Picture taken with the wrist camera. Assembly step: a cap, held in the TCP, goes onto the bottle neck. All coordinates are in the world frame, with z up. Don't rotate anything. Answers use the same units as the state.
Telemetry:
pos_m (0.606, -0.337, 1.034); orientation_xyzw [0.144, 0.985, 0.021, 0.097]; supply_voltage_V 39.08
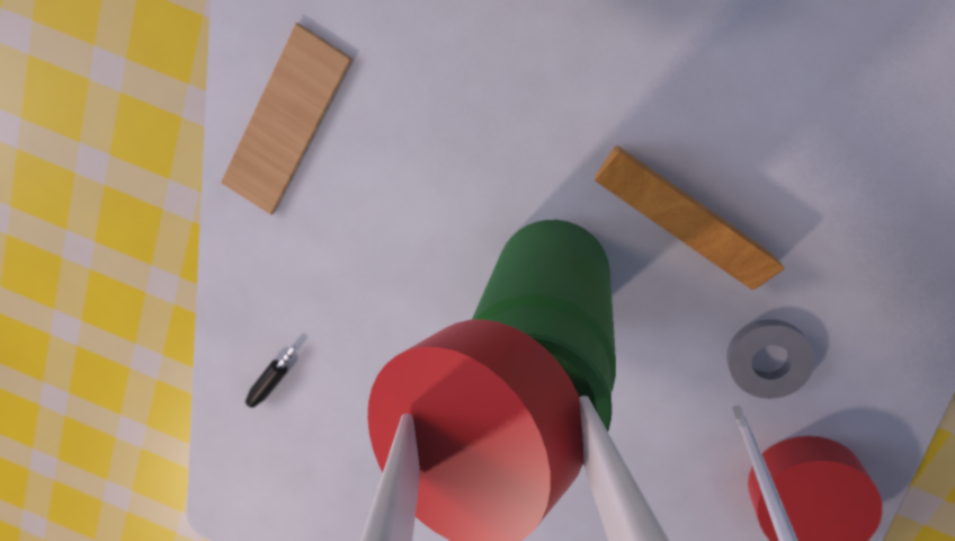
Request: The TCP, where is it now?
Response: (0.606, -0.337, 1.034)
